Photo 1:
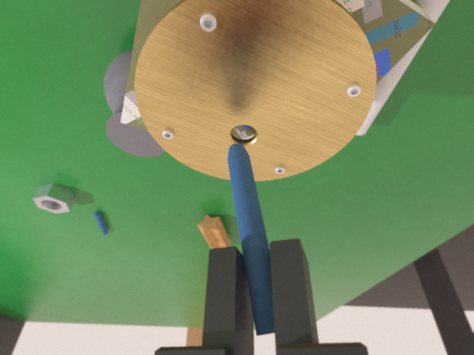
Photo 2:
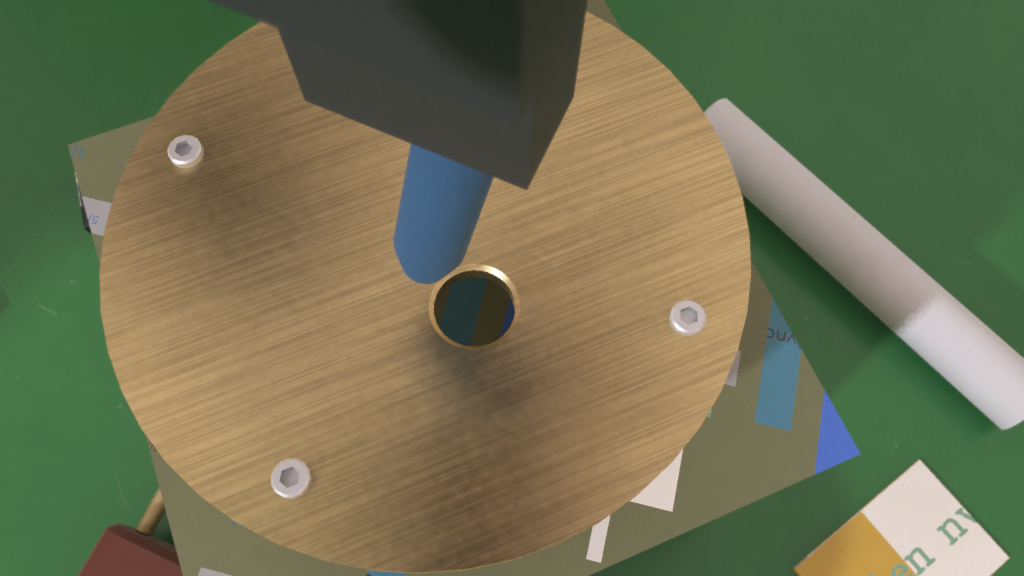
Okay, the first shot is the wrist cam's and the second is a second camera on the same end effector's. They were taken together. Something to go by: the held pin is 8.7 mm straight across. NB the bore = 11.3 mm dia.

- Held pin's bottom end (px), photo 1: [236, 147]
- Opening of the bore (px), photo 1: [243, 135]
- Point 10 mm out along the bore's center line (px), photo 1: [243, 152]
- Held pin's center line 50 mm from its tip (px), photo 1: [261, 277]
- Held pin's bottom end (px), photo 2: [425, 262]
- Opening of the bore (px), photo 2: [474, 306]
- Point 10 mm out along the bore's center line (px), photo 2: [472, 278]
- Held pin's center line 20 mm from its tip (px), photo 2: [447, 178]
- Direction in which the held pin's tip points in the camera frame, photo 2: [-0.21, 0.39, 0.90]
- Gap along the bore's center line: 12 mm
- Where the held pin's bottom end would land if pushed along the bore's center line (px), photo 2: [432, 296]
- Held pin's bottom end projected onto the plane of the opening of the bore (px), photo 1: [236, 126]

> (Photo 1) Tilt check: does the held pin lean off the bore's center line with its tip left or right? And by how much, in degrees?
Left, 10°

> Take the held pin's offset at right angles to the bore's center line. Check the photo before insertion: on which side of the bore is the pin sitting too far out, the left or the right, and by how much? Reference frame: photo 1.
The left, 3 mm

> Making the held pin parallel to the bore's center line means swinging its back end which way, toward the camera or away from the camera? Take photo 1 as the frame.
Toward

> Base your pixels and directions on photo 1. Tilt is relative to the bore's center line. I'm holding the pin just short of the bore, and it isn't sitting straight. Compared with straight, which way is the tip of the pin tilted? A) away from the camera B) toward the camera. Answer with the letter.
B

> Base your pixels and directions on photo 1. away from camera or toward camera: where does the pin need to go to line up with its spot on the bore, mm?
away from camera, 5 mm

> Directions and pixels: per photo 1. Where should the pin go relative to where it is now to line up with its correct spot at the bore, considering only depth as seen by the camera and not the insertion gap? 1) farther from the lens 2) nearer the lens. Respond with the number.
1

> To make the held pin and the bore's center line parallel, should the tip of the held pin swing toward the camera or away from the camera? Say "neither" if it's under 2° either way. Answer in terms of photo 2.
neither
